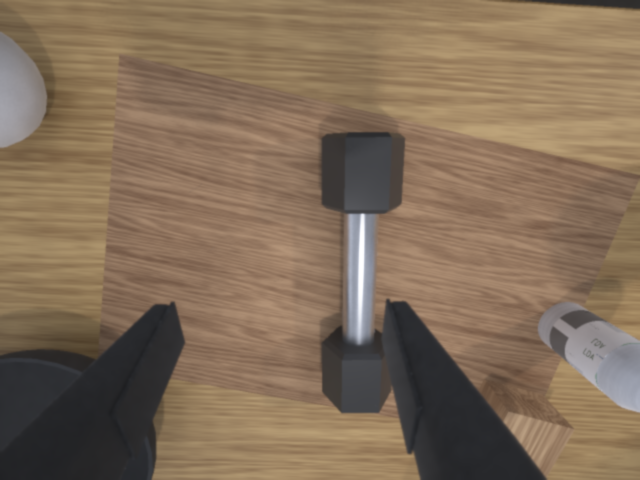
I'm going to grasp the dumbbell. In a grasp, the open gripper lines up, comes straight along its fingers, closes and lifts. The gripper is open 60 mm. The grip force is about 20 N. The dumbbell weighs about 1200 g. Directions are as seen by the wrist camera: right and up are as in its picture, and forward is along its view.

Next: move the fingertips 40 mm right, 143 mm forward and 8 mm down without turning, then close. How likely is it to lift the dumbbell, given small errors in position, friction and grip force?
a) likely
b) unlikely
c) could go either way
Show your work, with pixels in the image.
Open fingertips: (318, 286) and (404, 285)
Their height above the table: 36 mm
Way in: clear.
The fingers overlap it by 2 mm from their tips.
They meet a corner or a slope.
That's too steep for friction to hold.
Answer: b
